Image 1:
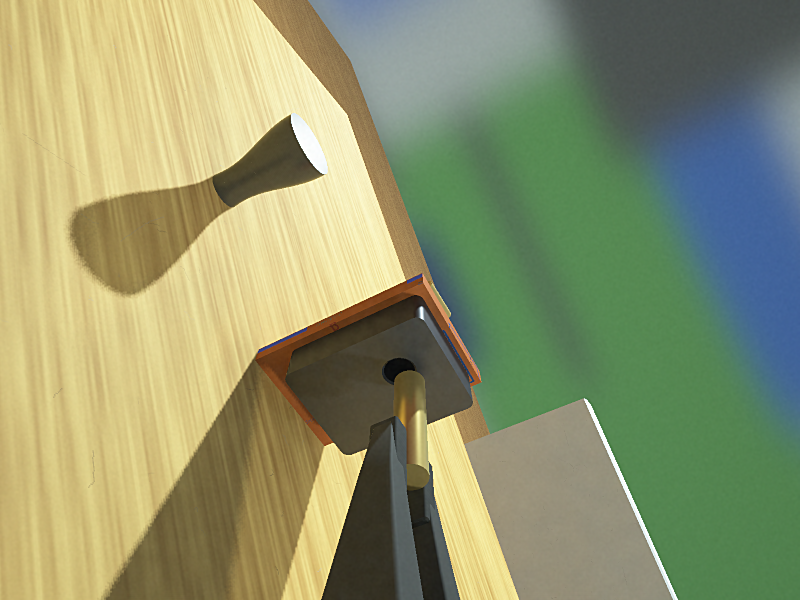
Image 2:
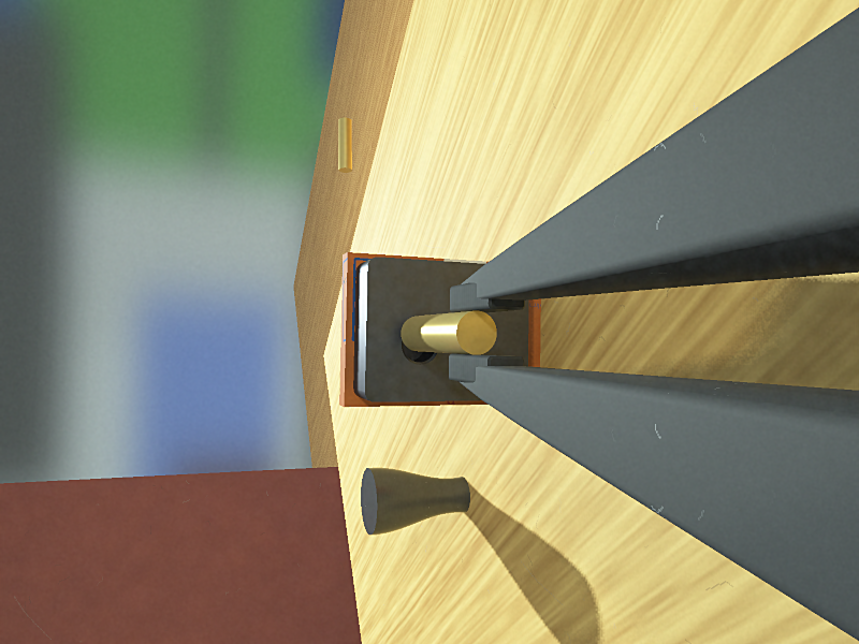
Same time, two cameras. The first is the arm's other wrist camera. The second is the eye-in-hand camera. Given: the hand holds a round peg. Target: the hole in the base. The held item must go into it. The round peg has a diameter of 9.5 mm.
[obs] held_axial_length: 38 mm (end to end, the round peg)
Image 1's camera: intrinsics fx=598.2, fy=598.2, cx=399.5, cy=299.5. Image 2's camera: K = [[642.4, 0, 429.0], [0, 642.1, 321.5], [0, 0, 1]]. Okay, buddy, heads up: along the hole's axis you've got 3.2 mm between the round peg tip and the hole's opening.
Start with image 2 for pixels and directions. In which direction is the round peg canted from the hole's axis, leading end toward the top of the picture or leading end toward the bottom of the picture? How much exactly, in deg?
0°
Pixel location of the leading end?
(417, 333)
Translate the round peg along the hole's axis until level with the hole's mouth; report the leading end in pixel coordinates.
(413, 333)
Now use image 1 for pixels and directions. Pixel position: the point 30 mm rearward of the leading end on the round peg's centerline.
(410, 454)
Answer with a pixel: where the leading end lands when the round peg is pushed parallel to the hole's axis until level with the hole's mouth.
(409, 376)
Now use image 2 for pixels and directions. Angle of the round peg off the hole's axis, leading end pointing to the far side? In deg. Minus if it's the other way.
0
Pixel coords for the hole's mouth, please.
(420, 344)
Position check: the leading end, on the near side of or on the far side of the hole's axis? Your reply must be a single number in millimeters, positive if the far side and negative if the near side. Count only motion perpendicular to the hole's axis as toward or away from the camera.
-1.9
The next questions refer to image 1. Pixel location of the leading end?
(409, 382)
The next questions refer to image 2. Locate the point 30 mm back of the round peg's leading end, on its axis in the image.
(461, 333)
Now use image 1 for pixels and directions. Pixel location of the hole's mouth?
(399, 372)
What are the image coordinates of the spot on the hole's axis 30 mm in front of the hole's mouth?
(399, 440)
